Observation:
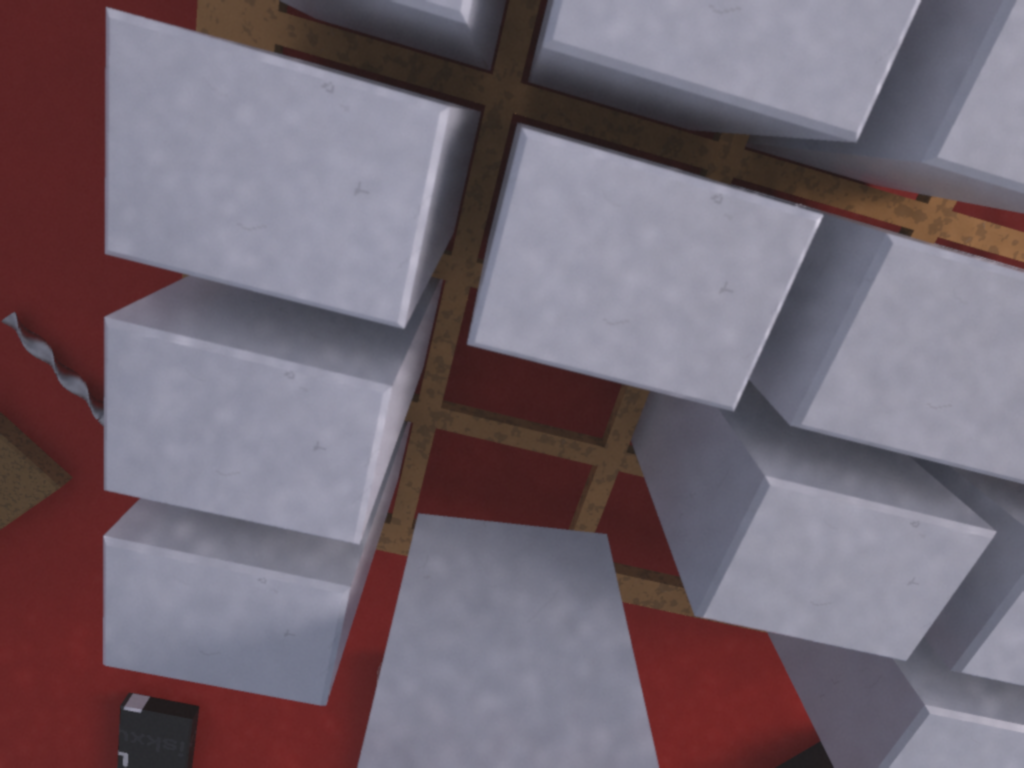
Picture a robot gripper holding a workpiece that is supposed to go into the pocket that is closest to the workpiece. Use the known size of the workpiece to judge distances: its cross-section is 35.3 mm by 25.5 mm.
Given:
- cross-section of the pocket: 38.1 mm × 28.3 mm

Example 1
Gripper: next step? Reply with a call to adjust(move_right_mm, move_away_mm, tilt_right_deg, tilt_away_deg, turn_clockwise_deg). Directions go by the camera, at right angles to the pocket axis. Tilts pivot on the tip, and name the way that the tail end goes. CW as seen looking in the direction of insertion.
adjust(-0.9, 0.5, 0, 0, 7)
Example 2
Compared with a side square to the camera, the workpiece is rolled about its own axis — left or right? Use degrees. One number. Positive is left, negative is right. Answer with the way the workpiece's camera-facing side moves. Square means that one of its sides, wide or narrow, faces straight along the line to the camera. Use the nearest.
-6.4
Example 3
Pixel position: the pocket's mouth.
[502, 498]
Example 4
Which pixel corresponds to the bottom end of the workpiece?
[504, 575]
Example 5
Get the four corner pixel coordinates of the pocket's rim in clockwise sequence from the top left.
[435, 428], [597, 466], [562, 561], [411, 528]
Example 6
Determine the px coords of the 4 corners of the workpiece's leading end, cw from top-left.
[423, 515], [601, 534], [579, 629], [414, 613]
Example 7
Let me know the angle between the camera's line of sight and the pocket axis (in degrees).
33.9
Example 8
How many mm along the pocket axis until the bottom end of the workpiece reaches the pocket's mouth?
27.2 mm
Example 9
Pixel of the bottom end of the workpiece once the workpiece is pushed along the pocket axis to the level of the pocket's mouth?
[506, 496]
